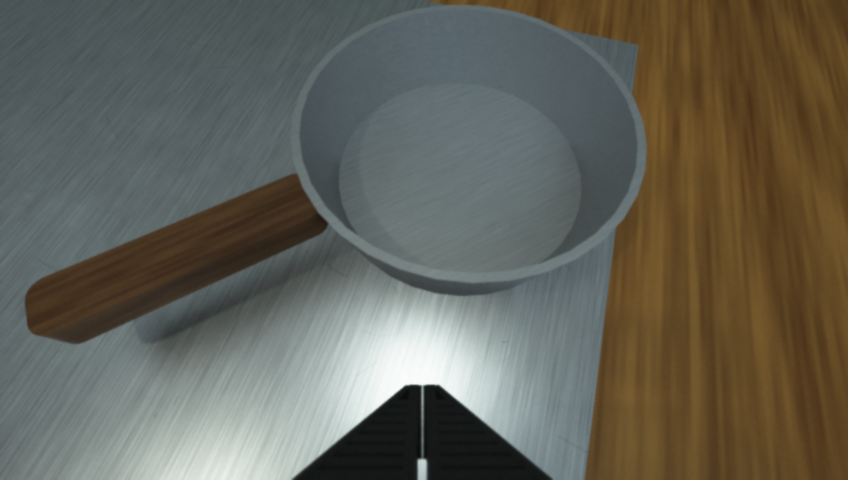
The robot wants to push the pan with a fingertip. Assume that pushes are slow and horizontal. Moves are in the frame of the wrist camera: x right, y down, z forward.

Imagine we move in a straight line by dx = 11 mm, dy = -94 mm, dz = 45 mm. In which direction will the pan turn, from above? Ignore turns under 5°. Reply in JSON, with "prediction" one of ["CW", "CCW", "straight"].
{"prediction": "straight"}

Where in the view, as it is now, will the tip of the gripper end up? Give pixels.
[449, 132]

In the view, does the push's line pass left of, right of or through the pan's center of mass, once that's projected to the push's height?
Through it

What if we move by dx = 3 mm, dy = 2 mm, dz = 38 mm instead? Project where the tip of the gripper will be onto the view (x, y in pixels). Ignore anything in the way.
[429, 366]
